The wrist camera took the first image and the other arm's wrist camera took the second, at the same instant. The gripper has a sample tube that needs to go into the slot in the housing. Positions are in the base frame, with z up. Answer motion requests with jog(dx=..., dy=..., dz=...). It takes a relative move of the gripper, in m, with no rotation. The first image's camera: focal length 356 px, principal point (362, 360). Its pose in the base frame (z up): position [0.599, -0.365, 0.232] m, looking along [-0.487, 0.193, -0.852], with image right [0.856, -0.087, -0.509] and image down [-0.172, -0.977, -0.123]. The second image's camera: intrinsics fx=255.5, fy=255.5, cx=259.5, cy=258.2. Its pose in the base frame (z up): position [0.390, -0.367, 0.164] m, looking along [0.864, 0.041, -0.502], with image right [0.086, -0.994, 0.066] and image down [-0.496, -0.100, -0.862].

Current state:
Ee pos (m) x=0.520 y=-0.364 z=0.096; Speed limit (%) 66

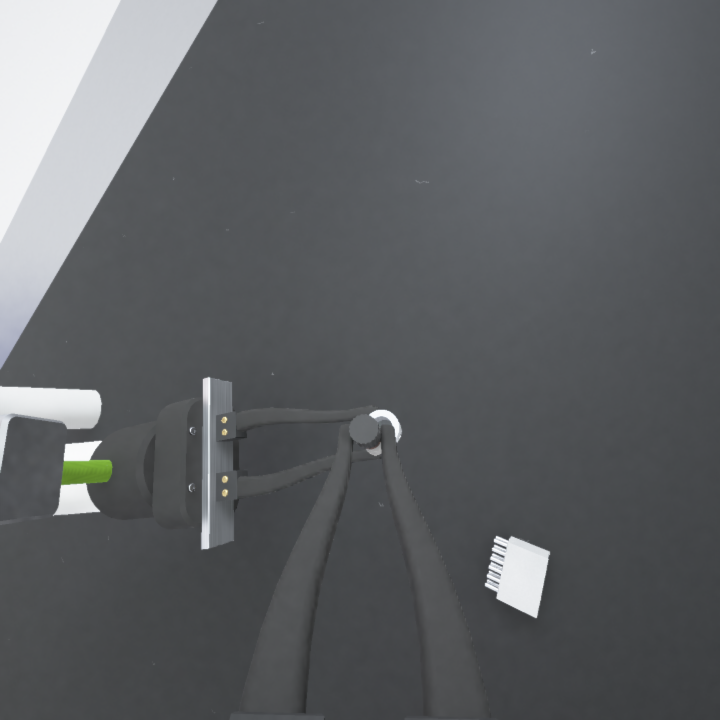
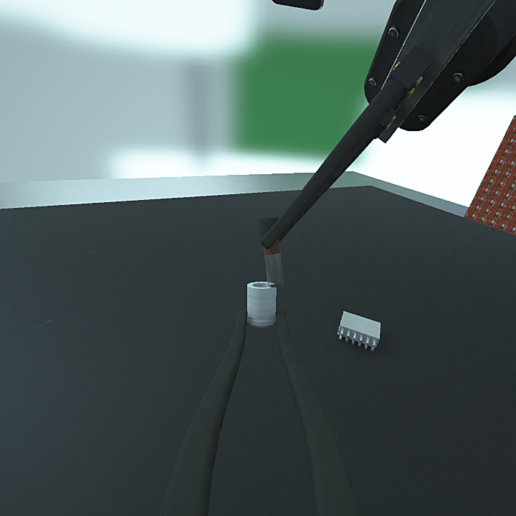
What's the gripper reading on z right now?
0.096 m
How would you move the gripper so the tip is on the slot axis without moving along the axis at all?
jog(dx=0.003, dy=0.009, dz=-0.002)
